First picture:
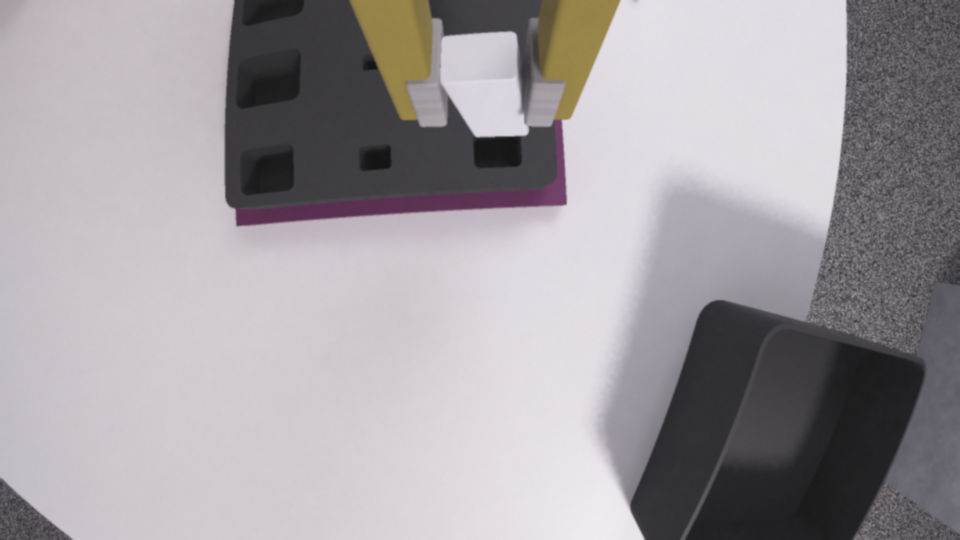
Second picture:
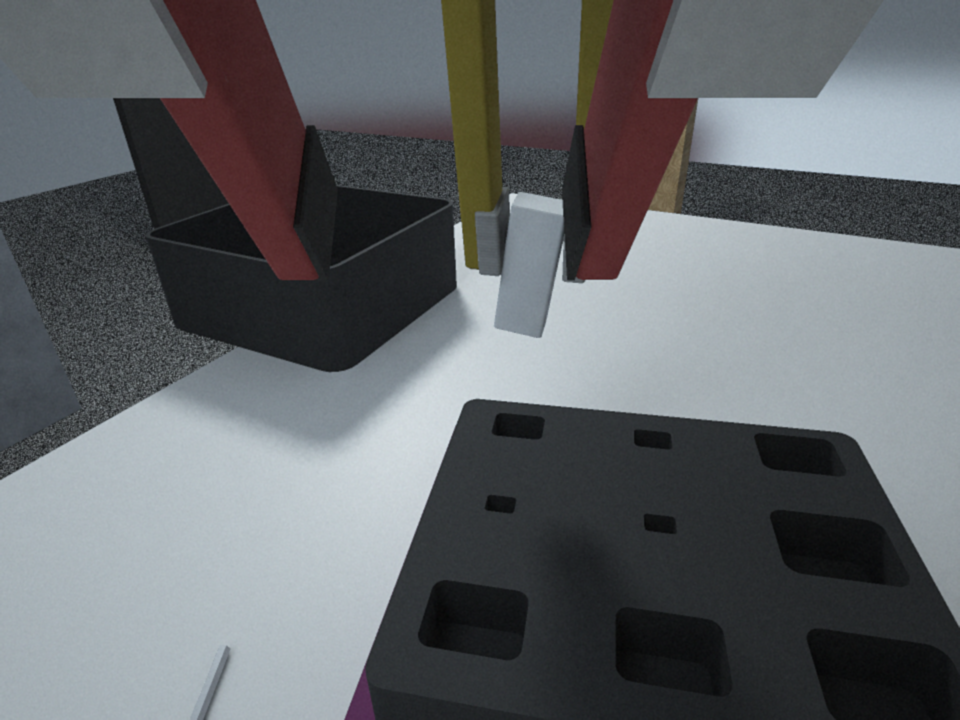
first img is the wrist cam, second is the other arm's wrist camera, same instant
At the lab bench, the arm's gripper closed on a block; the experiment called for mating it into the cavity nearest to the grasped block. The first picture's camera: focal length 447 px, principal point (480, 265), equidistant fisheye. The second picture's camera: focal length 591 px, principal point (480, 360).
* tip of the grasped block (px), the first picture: (500, 117)
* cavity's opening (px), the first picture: (497, 149)
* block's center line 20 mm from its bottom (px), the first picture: (492, 95)
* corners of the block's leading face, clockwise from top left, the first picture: (473, 100), (527, 98), (528, 135), (473, 137)
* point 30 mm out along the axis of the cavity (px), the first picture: (500, 135)
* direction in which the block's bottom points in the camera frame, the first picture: [0.16, -0.02, 0.99]
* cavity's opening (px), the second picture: (518, 425)
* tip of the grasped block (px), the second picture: (520, 324)
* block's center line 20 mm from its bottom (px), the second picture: (529, 274)
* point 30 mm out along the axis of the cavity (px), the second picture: (519, 360)
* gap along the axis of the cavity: 46.1 mm
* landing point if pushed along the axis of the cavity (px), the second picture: (518, 429)
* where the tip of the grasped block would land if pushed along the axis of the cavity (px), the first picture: (496, 143)

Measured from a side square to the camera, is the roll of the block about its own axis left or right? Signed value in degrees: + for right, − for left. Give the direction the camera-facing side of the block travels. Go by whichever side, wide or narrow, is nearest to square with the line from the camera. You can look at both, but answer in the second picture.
-5.5

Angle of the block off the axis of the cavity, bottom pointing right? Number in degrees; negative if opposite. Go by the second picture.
-7.9

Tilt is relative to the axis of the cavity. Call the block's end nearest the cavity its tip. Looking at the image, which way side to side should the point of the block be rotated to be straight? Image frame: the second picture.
Right

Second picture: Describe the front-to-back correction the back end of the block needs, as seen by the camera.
Leaning away from the camera

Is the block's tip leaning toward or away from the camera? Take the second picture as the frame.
It's leaning away from the camera.

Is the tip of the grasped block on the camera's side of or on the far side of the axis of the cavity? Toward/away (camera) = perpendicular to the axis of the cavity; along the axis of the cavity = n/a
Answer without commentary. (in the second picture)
camera's side

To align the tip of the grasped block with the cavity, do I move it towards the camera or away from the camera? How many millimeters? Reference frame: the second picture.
away, 2.6 mm

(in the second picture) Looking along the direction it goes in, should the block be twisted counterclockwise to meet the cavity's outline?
Yes.

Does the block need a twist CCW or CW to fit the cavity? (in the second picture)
It needs a 2.8° twist CCW.

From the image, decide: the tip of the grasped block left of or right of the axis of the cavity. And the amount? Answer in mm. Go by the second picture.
right, 0.1 mm

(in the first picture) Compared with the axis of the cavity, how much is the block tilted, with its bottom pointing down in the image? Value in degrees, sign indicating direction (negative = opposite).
4.4

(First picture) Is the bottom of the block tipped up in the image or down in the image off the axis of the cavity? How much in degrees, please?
down, 4.4°

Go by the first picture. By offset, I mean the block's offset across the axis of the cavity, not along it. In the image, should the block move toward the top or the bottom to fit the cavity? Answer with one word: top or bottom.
bottom
